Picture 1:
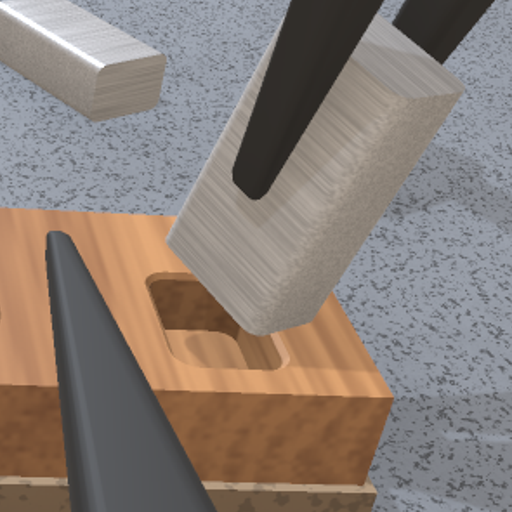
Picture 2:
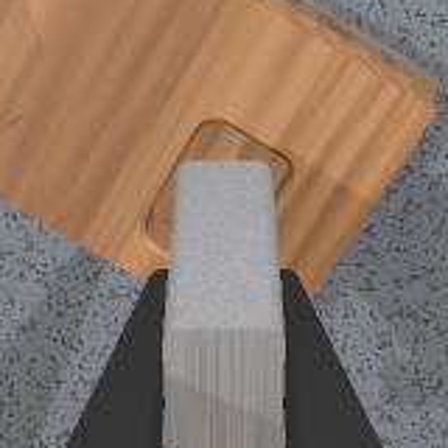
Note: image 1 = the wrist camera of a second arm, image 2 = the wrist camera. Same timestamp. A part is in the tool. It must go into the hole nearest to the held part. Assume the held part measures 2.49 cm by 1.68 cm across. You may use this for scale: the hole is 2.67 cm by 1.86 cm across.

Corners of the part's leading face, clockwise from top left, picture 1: [159, 236], [226, 222], [319, 320], [251, 338]
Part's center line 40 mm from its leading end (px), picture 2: [223, 365]
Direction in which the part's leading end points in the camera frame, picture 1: [-0.29, 0.74, 0.61]
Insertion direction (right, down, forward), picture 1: [-0.10, 0.85, 0.52]
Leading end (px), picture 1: [238, 277]
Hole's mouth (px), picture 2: [215, 203]
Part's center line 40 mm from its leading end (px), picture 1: [352, 86]
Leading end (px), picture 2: [223, 223]
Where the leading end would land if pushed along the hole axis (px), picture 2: [228, 208]
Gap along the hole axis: 0.84 cm
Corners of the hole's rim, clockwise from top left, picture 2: [208, 115], [297, 168], [223, 285], [137, 236]
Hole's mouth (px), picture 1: [214, 318]
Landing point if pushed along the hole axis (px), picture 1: [228, 318]
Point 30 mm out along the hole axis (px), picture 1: [253, 164]
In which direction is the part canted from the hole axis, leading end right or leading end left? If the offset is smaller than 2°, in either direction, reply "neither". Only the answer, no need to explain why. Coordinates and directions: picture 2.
Left
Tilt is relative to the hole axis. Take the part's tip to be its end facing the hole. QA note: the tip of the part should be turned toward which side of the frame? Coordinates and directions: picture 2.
Right
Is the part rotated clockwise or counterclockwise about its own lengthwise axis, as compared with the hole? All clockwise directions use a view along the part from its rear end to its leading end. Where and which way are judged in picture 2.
Counterclockwise
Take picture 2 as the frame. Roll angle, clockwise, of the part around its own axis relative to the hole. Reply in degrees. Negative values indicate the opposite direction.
-29
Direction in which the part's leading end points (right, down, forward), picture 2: [0.00, -0.56, 0.83]
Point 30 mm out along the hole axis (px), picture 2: [197, 259]
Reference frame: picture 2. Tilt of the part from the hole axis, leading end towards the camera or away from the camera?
Towards
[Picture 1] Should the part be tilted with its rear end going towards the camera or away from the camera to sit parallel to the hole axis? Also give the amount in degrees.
Away, 4°
